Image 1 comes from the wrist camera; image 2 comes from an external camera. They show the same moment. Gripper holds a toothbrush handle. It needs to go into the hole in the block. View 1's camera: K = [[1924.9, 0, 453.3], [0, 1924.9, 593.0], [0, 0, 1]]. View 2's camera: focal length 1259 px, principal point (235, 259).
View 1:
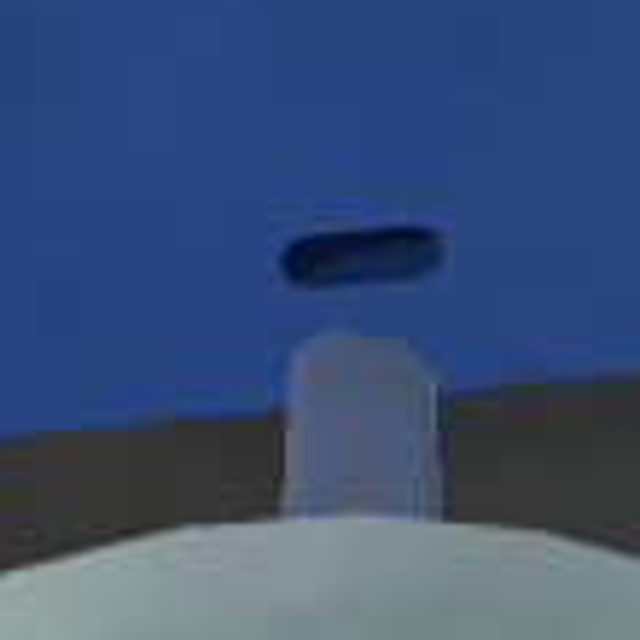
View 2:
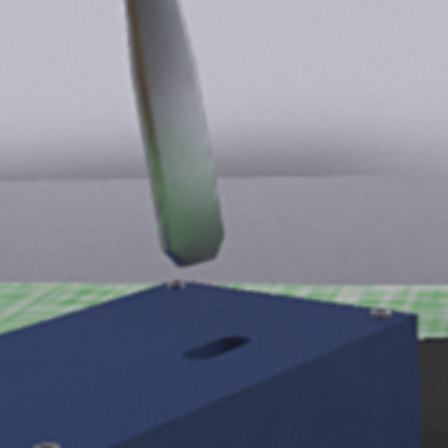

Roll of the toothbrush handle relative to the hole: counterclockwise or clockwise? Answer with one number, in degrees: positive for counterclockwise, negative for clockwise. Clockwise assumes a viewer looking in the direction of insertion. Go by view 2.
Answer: -16
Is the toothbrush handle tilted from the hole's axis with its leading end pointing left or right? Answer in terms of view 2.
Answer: right
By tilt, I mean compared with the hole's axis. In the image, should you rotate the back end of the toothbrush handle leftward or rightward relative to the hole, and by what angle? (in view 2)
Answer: Rightward, 6°
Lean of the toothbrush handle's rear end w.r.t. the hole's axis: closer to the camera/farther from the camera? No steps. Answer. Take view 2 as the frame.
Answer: farther
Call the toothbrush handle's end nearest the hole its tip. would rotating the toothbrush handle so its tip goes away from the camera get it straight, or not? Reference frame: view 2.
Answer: yes
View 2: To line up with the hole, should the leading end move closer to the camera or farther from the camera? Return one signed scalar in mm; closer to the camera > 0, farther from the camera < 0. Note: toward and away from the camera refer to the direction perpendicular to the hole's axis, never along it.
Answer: 2.1
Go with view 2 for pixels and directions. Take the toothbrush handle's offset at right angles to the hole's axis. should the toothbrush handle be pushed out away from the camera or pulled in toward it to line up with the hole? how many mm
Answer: pulled in toward the camera, 2.1 mm
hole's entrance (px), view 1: (361, 257)
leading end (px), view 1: (363, 343)
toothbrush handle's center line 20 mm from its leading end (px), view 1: (361, 483)
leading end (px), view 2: (197, 263)
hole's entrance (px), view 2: (216, 347)
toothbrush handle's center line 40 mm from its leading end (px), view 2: (160, 52)
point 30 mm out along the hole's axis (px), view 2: (207, 192)
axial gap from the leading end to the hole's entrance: 16.3 mm
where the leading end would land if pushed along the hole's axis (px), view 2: (202, 345)
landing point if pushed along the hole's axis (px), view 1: (355, 231)
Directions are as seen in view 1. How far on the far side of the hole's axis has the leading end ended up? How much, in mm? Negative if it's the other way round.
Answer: -3.5
